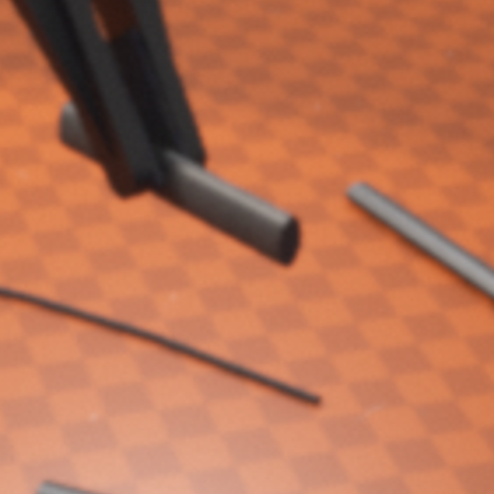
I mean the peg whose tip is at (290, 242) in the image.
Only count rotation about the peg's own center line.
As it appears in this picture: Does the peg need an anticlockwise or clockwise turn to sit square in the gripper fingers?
anticlockwise

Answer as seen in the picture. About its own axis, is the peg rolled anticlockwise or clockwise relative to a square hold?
clockwise

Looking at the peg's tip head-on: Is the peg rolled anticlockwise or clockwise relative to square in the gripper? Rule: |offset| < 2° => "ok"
clockwise
